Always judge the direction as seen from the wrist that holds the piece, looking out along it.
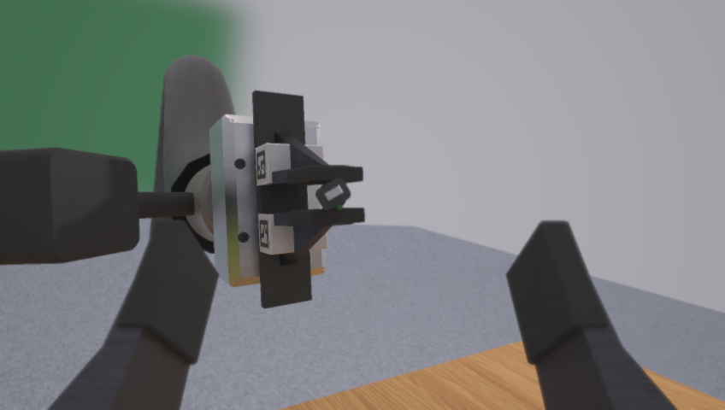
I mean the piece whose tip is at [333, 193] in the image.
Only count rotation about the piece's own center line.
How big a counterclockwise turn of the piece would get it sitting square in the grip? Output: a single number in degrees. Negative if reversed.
+27.6
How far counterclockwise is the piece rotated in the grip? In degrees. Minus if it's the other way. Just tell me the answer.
-27.6
